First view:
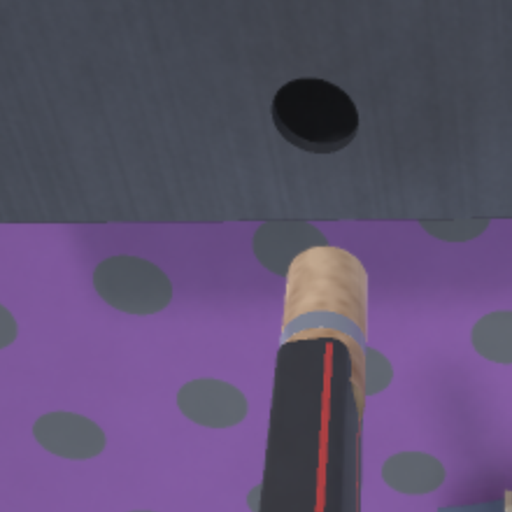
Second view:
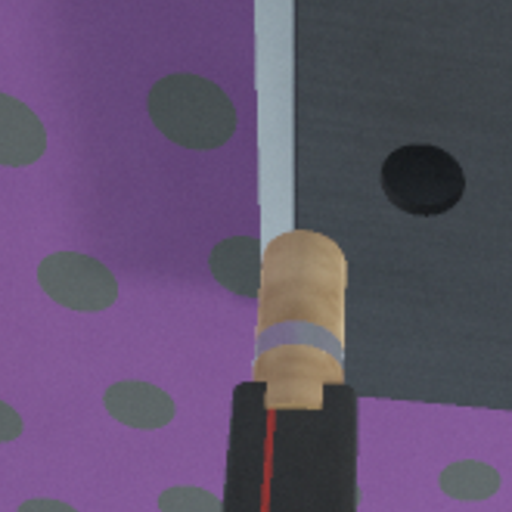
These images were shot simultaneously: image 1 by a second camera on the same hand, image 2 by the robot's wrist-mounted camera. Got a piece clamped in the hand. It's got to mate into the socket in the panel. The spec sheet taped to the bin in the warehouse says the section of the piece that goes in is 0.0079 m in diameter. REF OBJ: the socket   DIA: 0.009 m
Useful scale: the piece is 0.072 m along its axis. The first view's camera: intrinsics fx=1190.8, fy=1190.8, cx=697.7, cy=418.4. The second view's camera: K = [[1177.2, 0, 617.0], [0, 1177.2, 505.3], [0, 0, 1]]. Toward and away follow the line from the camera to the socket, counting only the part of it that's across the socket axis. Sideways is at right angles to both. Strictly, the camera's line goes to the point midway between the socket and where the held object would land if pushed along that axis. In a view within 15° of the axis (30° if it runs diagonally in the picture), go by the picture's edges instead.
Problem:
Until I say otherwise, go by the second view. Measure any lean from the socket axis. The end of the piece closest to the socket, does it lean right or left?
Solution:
It leans left.

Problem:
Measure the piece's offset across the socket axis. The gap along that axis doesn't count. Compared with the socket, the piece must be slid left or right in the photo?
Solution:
Right

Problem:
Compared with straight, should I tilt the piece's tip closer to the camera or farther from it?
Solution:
Farther from the camera.

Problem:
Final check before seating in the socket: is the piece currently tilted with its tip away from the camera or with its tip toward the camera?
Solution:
It is tilted with its tip 5.4° toward the camera.

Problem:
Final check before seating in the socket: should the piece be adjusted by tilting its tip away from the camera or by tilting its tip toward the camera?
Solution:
It should be adjusted by tilting its tip 5.4° away from the camera.
